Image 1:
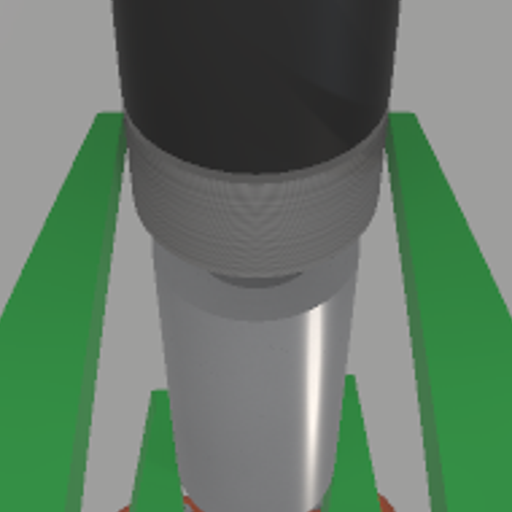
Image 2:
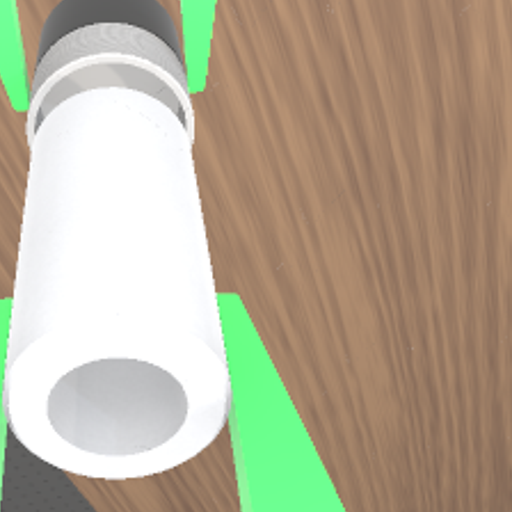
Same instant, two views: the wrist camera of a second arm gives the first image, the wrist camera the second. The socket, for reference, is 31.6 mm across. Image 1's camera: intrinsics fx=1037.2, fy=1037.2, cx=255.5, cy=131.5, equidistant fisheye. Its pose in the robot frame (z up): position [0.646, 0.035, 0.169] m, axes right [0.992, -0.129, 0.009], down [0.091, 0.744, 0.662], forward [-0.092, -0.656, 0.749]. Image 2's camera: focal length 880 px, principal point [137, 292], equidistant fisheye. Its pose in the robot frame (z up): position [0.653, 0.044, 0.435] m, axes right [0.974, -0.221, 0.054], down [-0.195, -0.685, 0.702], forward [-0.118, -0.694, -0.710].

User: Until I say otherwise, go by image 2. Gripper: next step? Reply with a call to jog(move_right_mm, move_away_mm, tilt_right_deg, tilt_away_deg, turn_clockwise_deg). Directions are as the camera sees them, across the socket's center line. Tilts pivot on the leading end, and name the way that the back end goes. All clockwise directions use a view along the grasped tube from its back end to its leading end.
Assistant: jog(0.0, 0.0, 0, 0, 0)
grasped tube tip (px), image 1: [256, 238]
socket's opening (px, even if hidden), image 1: [256, 184]
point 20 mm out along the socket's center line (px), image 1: [256, 275]
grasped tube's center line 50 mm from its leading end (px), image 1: [256, 416]
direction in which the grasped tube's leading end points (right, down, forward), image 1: [0.00, -0.74, -0.67]
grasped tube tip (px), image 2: [111, 159]
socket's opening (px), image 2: [110, 131]
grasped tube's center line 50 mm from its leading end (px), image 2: [115, 326]
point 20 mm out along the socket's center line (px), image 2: [111, 181]
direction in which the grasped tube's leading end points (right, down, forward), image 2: [-0.04, -0.62, 0.78]
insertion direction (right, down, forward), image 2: [-0.04, -0.62, 0.78]
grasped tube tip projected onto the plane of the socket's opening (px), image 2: [110, 131]
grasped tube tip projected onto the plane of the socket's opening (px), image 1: [256, 184]
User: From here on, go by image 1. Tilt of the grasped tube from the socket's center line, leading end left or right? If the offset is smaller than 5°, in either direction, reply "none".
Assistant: none
